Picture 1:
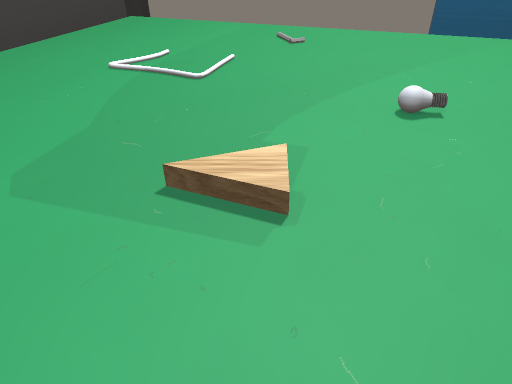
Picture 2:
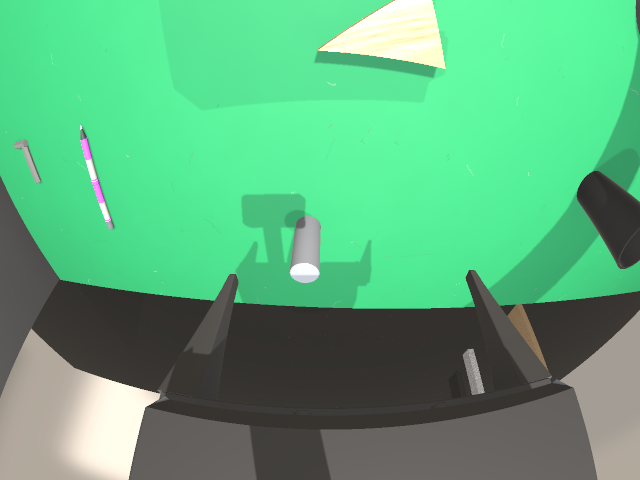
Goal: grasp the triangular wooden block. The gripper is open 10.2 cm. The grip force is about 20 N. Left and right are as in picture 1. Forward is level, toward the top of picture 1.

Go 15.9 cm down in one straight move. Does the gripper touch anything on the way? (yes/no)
yes
